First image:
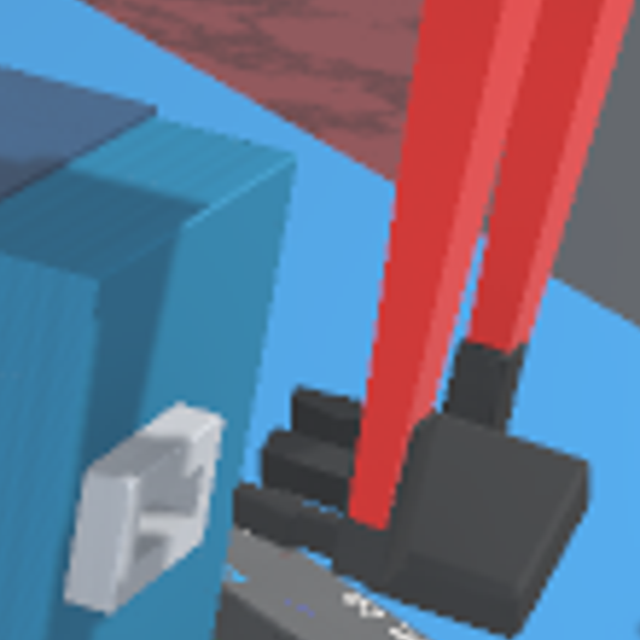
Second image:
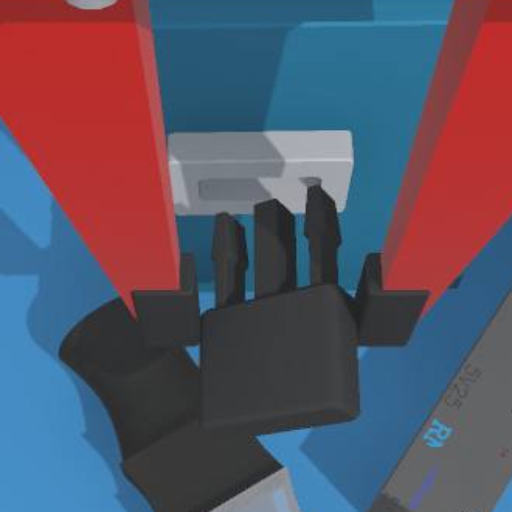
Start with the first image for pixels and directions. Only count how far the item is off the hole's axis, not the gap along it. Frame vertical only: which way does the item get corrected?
Toward the bottom
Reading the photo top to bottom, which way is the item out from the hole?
Toward the top
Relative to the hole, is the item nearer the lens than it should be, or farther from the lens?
Nearer
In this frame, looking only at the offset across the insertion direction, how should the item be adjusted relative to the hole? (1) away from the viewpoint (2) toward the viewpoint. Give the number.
1
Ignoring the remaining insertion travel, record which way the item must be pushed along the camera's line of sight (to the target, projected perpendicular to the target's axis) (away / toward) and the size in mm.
Away, 1.9 mm
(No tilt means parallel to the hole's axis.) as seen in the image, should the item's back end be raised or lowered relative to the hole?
it should be raised.
